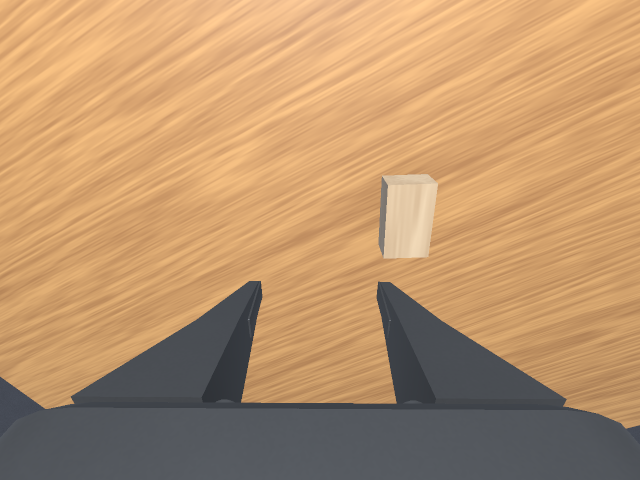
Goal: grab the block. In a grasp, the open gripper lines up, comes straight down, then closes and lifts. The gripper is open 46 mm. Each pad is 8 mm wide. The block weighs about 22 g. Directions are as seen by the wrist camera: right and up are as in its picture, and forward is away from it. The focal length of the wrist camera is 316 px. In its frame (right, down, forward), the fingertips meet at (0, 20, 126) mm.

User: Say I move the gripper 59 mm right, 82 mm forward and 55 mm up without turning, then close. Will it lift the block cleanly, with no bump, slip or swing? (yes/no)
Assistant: yes

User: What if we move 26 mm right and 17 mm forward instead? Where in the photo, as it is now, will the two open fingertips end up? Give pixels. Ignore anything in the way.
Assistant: (327, 282) and (428, 283)

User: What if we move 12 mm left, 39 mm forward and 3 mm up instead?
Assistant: (252, 272) and (341, 273)
